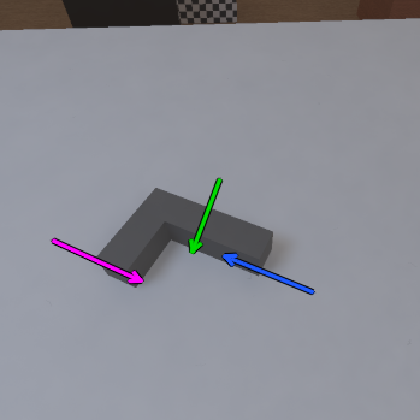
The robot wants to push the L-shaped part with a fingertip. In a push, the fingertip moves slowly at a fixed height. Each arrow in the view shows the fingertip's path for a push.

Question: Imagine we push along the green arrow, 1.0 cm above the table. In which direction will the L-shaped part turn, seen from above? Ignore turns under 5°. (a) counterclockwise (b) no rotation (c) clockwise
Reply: c
